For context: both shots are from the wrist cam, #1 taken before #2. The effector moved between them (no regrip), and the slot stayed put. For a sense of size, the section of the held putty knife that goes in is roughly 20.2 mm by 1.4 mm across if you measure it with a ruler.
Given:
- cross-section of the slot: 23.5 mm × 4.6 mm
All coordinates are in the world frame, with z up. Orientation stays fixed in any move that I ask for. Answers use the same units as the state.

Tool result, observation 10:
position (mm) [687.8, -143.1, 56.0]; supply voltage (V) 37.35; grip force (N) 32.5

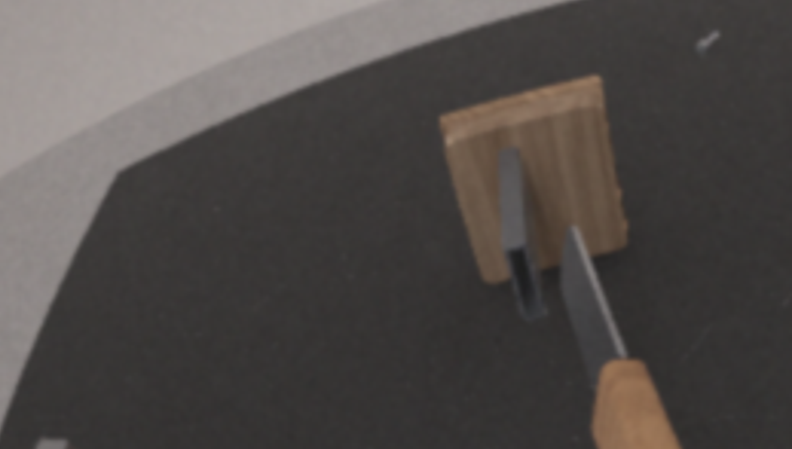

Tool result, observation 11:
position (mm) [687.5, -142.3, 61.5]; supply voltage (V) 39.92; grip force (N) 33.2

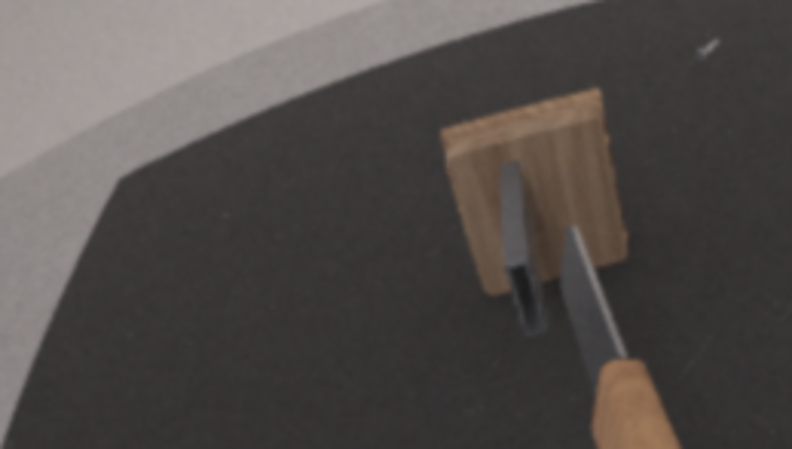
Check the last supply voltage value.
39.92 V
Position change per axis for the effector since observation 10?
[-0.3, 0.8, 5.5]
